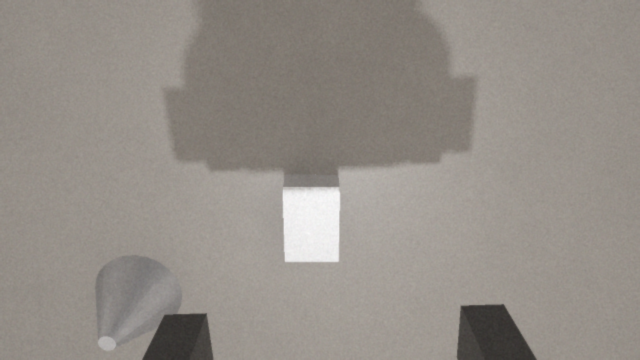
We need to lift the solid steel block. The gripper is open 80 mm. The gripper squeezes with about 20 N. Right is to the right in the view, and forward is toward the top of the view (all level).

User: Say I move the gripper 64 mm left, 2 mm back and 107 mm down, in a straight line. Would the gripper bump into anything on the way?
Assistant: Yes.
